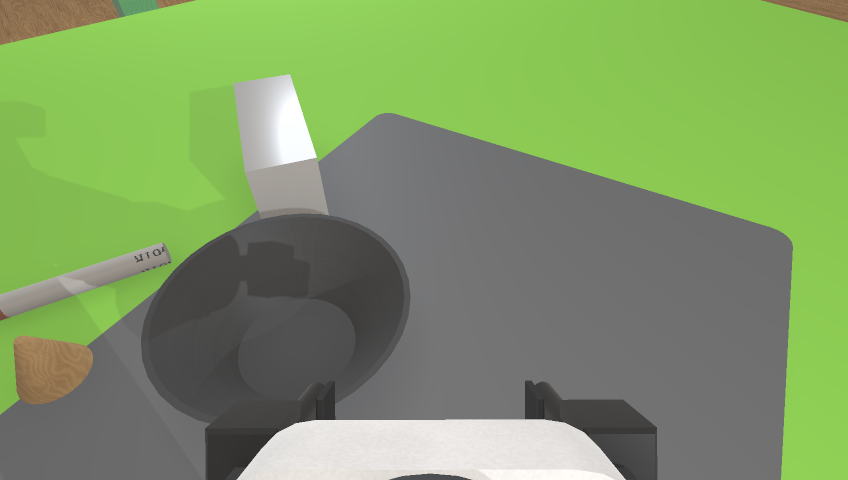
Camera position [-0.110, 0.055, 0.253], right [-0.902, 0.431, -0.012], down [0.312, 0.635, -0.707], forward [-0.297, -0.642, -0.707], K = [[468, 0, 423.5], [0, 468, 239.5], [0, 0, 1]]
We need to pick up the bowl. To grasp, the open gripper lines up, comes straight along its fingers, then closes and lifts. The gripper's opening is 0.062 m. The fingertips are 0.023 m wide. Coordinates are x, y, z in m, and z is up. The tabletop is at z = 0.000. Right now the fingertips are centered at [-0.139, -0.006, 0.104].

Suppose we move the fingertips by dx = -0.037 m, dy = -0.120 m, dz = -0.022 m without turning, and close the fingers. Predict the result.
The fingers miss it, and close on air.

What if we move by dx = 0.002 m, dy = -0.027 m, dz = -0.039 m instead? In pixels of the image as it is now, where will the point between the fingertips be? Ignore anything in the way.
[397, 401]

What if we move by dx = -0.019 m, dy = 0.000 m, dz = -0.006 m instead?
[479, 399]

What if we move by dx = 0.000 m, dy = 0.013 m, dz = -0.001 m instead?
[448, 453]

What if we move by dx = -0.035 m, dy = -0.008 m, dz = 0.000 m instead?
[506, 353]

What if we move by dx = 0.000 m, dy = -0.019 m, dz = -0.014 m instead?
[408, 388]
